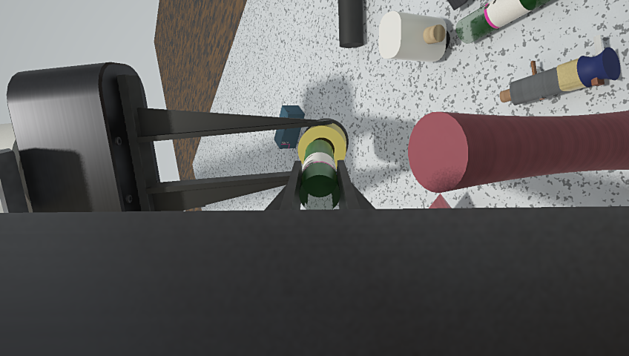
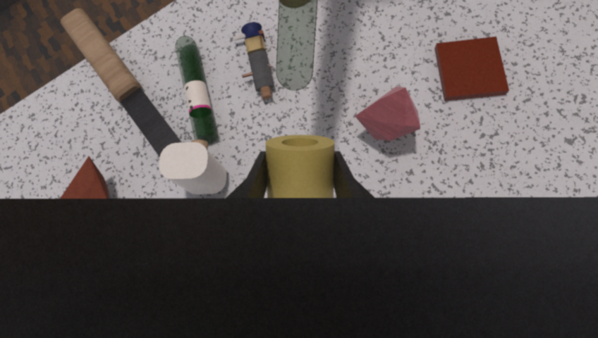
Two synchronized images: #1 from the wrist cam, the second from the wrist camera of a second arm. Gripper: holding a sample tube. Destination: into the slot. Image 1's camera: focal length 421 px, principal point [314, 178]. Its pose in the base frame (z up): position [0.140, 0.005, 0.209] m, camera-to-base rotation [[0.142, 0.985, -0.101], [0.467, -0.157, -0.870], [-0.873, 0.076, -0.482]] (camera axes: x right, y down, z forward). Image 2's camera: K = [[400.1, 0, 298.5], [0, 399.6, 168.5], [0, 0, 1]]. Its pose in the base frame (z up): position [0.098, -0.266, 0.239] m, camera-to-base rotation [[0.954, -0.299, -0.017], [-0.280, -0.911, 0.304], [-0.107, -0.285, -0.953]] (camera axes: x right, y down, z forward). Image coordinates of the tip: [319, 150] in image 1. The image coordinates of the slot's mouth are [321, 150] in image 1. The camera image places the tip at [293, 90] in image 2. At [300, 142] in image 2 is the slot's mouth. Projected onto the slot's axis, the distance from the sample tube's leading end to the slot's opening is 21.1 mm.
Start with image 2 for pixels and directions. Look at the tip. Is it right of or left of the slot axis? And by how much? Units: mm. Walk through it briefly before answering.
Tip at [293, 90], slot at [300, 142]
Gap along the axis ≈ 21.1 mm
Pushed straight in, it lands at [293, 142]
Its miss has a component of 6.1 px left
Scale that way ≈ 2.43 px/mm
Offset = 6.1 / 2.43 = 2.5 mm
Answer: 2.5 mm left

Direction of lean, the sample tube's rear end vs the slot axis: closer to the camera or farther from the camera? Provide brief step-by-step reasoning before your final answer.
If it were straight, the sample tube would be seen about 84° from end-on
It's seen about 88° from end-on
Its rear end leans 88 - 84 = 4° farther from the camera, so its tip points closer to the camera
Answer: Farther

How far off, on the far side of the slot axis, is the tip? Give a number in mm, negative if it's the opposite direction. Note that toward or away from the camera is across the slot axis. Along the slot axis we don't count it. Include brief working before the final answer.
Tip at [293, 90], slot at [300, 142]
Gap along the axis ≈ 21.1 mm
Pushed straight in, it lands at [293, 142]
Its miss has a component of 0.1 px farther from the camera
Scale that way ≈ 0.56 px/mm
Offset = 0.1 / 0.56 = 0.2 mm
Answer: 0.2

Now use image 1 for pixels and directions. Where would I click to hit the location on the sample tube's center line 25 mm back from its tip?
[319, 161]

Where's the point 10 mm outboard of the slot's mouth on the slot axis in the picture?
[320, 152]

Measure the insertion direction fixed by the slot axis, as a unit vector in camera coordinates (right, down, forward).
[0.08, -0.20, 0.98]

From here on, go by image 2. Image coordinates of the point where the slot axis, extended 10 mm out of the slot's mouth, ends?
[299, 117]

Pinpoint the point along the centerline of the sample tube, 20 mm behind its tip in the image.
[296, 37]

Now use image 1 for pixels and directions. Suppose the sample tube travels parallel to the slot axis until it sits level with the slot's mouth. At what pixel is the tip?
[321, 146]

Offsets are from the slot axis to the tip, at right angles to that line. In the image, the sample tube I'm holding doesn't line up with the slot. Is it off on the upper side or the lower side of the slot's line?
upper

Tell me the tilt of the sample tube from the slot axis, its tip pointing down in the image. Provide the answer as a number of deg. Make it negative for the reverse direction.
-3
